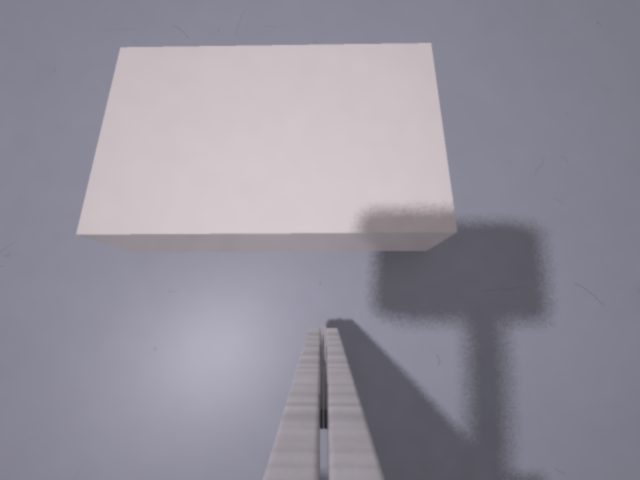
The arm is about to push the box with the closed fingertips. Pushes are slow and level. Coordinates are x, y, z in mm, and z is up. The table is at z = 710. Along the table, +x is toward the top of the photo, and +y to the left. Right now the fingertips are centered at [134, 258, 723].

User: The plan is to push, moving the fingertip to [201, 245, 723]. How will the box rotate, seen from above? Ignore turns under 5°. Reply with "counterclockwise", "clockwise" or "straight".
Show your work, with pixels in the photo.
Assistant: The push goes from [323, 335] to [351, 178].
In the photo, it goes mostly up.
The center of mass is at [276, 151].
The push's line passes right of the center of mass.
Pushing up, right of the center of mass, turns it counterclockwise.
Answer: counterclockwise

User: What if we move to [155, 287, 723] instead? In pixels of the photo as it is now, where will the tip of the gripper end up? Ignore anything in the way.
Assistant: [253, 281]

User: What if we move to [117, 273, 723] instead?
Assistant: [285, 383]
